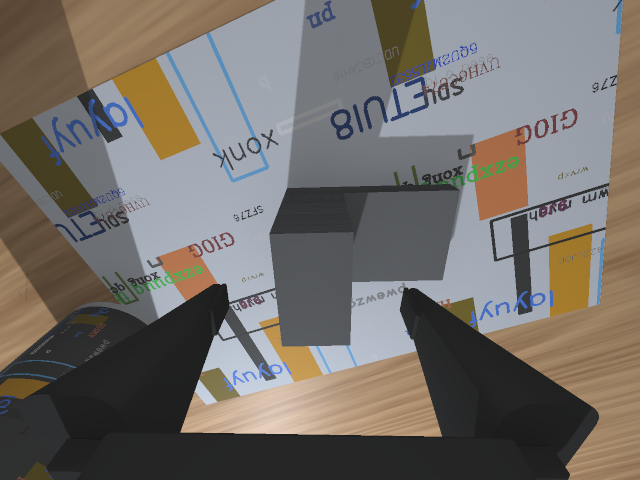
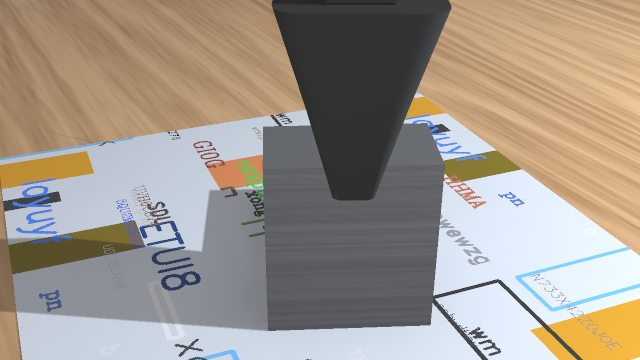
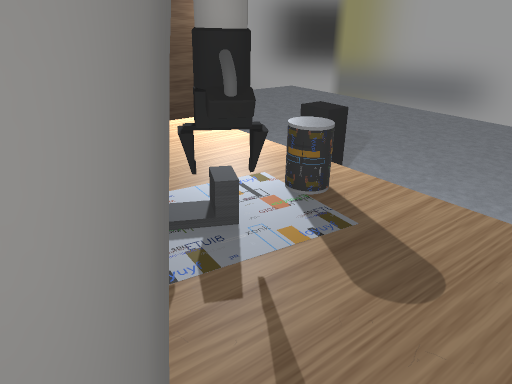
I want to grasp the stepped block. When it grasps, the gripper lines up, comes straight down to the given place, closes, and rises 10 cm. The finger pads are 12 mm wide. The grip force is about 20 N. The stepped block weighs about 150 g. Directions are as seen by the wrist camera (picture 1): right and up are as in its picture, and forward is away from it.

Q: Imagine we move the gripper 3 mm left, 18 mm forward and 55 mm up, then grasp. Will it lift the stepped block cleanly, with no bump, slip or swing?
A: No

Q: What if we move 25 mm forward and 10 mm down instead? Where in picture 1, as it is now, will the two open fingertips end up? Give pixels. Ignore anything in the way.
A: (244, 305) and (387, 308)

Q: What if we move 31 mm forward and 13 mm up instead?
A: (247, 257) and (384, 261)
